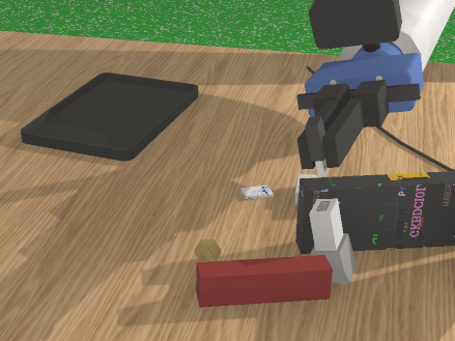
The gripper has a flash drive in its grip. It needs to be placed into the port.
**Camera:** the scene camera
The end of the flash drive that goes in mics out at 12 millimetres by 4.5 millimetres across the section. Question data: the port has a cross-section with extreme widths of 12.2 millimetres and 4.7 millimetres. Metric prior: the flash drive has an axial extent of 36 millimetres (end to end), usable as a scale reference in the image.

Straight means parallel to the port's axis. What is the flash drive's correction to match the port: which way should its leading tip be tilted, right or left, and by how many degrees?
Left, 1.8 degrees
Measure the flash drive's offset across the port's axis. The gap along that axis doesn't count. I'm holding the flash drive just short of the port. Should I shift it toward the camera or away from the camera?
I should shift it away from the camera.
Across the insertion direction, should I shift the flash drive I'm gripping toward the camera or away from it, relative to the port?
I should shift it away from the camera.
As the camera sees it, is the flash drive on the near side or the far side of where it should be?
the near side
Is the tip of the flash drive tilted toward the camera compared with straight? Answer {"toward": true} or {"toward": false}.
{"toward": false}
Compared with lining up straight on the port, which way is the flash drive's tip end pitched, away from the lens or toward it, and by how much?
Away from the lens, 4.9°
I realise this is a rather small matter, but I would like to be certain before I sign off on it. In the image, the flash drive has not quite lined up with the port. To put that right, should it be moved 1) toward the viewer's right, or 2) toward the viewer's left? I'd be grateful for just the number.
2
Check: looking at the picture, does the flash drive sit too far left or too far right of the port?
Too far right
